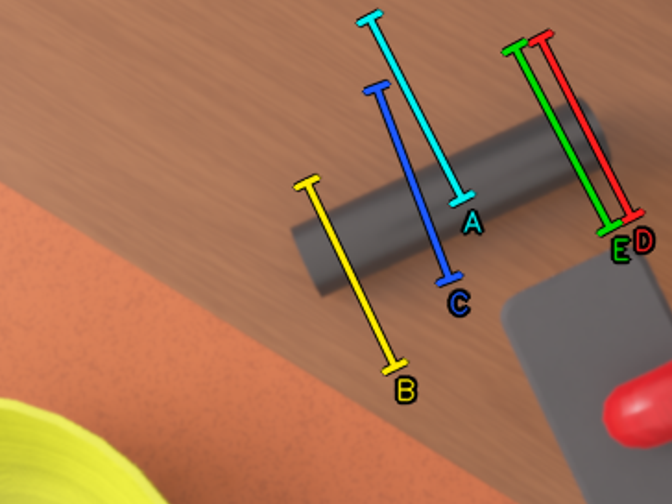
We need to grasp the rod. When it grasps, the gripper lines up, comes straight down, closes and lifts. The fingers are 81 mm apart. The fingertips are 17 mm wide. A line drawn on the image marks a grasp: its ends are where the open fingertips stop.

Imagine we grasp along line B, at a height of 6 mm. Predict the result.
It's held firmly, and lifts cleanly.
